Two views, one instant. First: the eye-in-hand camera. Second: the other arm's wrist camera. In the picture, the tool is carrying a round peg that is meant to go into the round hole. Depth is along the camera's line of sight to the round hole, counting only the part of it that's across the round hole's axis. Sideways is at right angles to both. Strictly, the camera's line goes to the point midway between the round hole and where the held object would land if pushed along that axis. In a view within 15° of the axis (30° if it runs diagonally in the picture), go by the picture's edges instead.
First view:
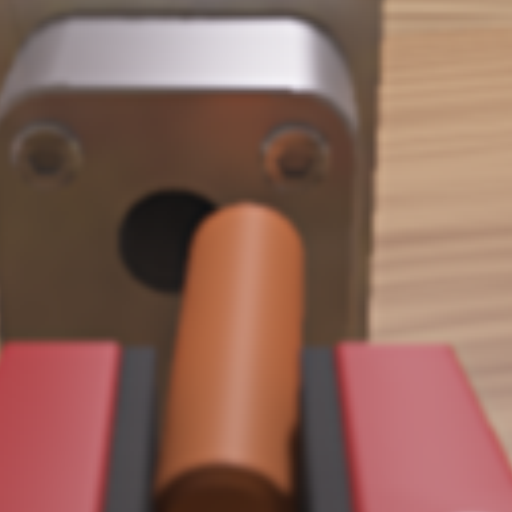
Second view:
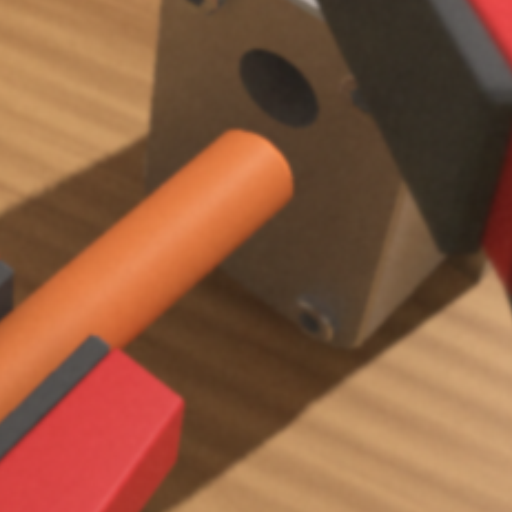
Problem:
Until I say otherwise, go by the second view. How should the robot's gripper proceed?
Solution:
Shift the round peg 4.2 mm up in the image and 6.2 mm away from the camera. Then push it straight in.
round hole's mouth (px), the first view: (175, 242)
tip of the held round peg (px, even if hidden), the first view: (247, 252)
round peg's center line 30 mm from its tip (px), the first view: (229, 447)
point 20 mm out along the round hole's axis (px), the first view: (162, 351)
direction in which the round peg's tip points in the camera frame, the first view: [0.05, -0.51, 0.86]
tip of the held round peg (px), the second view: (262, 162)
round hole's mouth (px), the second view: (278, 88)
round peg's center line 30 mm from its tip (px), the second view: (41, 352)
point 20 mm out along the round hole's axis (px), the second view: (149, 203)
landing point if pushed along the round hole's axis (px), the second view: (335, 95)
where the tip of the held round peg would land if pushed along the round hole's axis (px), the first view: (248, 196)

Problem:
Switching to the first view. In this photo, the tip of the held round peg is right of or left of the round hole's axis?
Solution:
right

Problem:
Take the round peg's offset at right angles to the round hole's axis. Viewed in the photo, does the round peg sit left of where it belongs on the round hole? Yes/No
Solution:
No
